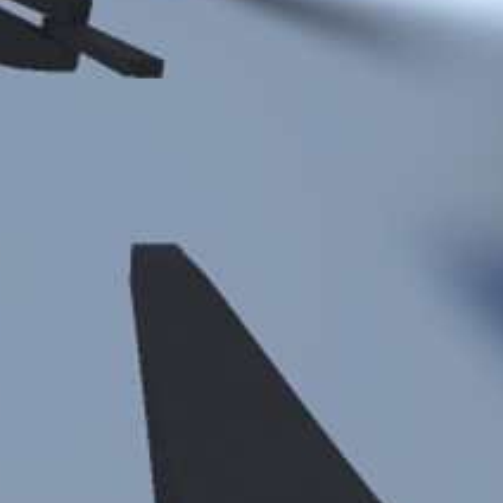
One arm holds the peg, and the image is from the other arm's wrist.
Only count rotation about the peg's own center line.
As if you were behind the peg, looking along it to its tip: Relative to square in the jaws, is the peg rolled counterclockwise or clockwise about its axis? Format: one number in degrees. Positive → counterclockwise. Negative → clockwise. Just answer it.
-7
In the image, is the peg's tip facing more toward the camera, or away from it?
toward
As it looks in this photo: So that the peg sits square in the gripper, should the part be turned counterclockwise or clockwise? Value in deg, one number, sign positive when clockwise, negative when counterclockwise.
+7
